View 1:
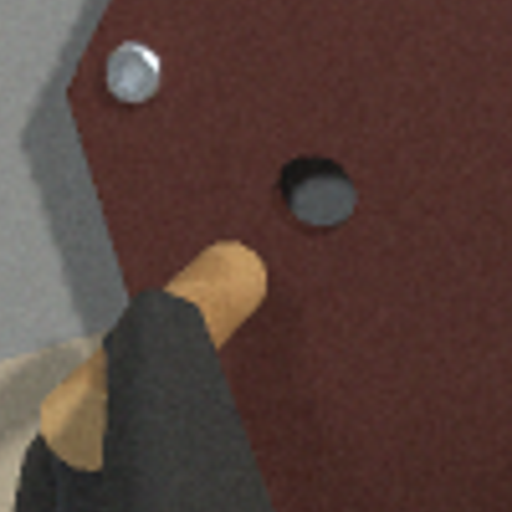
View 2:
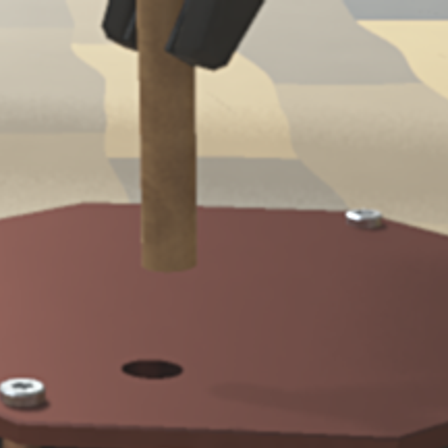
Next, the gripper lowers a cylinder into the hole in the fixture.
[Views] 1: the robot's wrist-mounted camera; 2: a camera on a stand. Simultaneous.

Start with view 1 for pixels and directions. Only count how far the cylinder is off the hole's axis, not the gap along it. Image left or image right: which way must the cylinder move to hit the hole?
Image right
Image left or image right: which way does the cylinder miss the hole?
Image left
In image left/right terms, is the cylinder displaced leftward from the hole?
Yes
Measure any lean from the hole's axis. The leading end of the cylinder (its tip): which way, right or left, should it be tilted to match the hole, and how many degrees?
Left, 1.6°
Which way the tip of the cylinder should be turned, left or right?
It should be turned to the left.
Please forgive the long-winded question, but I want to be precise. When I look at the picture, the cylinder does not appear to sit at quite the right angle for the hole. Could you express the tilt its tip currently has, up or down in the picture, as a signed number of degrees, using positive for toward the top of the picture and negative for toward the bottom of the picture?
-2.8°
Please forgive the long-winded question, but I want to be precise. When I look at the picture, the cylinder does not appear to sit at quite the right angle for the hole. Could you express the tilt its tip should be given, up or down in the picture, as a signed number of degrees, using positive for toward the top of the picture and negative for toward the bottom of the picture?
+2.8°
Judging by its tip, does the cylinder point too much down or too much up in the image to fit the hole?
down
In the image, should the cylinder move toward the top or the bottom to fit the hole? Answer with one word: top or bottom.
top
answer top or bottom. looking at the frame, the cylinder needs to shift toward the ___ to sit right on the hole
top
